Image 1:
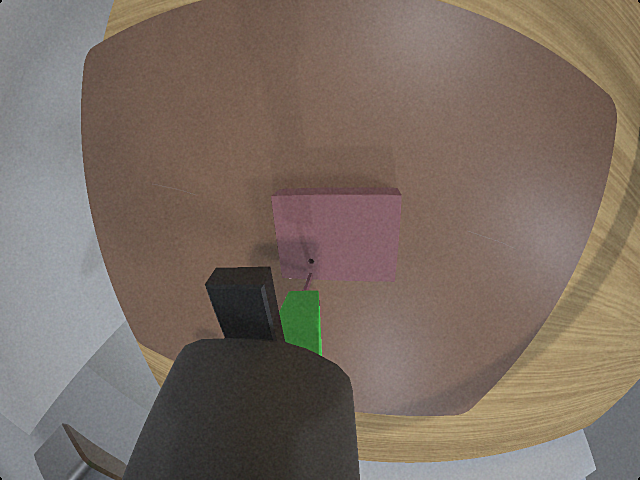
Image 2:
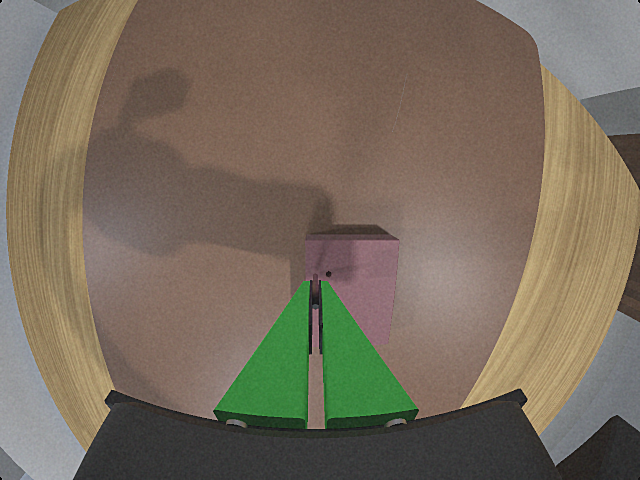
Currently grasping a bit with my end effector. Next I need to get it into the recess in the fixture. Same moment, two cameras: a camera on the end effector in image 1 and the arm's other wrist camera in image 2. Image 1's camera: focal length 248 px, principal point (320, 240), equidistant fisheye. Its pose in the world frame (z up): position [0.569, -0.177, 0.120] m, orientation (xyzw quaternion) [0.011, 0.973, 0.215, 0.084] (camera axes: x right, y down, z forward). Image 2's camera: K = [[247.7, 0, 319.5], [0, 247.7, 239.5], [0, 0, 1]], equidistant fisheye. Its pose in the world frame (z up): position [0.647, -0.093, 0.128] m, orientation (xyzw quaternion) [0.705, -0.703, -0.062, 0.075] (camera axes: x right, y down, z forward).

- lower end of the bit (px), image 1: (311, 274)
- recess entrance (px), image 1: (310, 261)
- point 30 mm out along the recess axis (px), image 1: (299, 290)
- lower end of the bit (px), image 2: (315, 275)
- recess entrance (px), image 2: (328, 274)
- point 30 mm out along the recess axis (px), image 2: (332, 294)
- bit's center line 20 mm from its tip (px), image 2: (315, 289)
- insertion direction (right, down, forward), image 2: [-0.02, -0.19, 0.98]
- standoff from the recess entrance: 2.8 mm
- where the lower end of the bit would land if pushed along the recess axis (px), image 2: (315, 274)
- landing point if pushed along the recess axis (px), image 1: (311, 272)
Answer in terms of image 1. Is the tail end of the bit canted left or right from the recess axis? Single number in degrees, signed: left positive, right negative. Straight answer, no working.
0
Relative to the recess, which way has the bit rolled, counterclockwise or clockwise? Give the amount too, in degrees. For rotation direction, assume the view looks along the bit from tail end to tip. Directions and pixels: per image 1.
Can't tell exactly from this view: probably between 30° clockwise and 14° counterclockwise. A closer look or another angle would help.
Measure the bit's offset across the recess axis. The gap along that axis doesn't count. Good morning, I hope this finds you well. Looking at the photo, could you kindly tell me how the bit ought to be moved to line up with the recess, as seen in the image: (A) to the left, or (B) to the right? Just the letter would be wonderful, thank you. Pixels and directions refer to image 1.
A
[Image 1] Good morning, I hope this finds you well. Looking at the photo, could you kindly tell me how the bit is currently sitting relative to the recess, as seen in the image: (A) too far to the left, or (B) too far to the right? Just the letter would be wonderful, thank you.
B
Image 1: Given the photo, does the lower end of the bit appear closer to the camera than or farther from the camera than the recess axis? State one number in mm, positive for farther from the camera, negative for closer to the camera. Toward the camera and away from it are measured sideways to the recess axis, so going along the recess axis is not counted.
7.3
